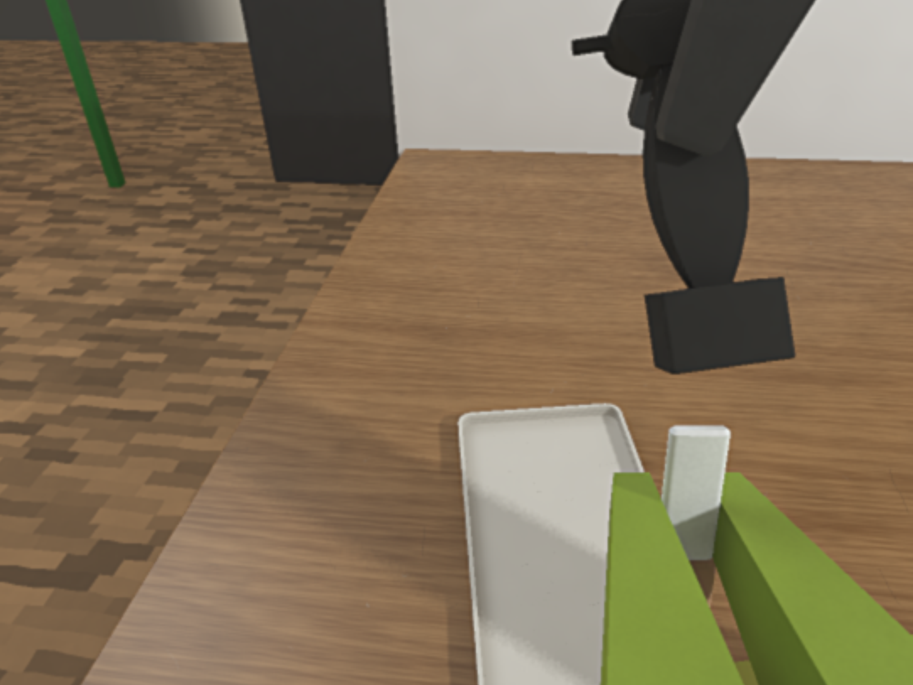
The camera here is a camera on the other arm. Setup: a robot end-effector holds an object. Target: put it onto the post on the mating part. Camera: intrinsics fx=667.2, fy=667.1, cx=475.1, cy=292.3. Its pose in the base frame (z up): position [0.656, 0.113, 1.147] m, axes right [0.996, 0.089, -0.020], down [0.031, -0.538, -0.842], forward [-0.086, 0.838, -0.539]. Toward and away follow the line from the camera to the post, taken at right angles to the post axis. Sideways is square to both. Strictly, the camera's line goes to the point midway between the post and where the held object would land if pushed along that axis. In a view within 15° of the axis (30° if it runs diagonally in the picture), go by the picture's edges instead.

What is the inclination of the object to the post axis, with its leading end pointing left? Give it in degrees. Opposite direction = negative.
-14.9
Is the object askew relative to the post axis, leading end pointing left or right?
right
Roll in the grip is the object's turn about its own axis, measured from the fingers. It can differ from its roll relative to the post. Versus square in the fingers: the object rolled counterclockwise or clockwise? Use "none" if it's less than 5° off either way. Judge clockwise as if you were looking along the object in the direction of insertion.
none
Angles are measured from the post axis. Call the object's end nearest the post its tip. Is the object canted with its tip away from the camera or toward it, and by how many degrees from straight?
Tip toward the camera, 16.2°
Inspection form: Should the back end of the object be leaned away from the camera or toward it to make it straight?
The back end should be leaned 16.2° toward the camera.
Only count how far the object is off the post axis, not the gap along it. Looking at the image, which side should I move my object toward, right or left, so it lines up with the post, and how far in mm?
Left, 1.9 mm
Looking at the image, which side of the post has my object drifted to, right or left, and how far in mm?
Right, 1.9 mm
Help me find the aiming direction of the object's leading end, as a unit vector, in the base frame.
[0.17, -0.53, -0.83]
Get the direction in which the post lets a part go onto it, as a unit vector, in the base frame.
[0.00, -0.23, -0.97]
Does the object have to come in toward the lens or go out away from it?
in
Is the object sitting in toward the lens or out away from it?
out
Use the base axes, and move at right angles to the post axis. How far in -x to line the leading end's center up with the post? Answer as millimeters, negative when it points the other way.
2.9
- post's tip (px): (700, 428)
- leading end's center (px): (721, 363)
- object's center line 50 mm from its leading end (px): (675, 50)
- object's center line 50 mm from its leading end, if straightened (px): (768, 20)
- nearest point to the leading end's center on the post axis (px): (707, 371)
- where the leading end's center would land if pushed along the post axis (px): (713, 418)
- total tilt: 21.8°
